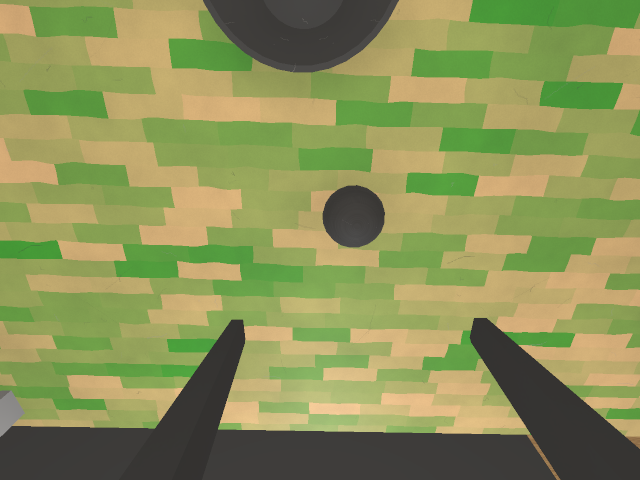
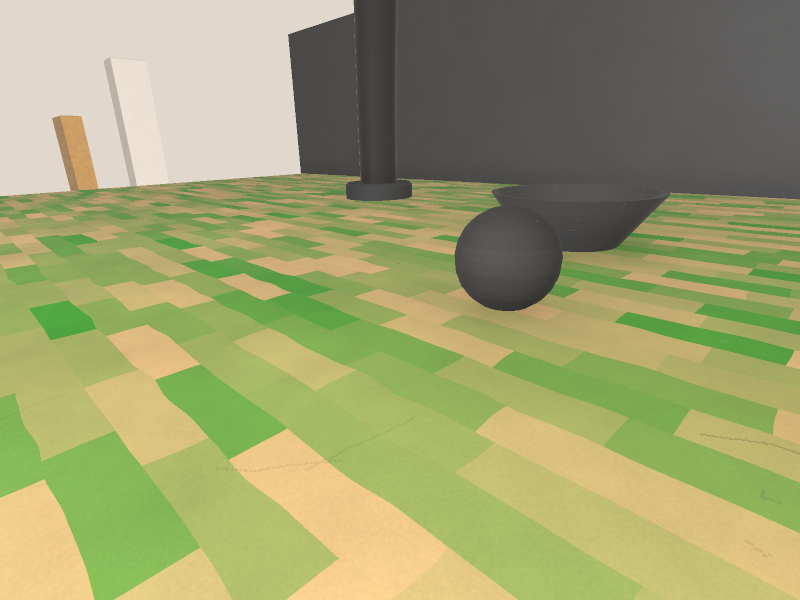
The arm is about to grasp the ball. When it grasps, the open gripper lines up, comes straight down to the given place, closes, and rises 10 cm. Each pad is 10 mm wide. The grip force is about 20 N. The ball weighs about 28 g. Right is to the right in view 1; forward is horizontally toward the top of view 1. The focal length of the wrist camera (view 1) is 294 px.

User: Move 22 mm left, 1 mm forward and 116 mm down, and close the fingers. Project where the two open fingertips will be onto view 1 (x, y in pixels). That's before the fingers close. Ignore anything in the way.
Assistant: (252, 223) and (363, 222)

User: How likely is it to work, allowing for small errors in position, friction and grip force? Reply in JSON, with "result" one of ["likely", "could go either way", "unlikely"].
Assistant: {"result": "unlikely"}

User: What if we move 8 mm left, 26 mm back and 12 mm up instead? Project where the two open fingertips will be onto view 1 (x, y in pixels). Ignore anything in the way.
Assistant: (219, 415) and (450, 414)

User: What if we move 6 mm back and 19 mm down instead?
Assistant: (256, 311) and (446, 310)
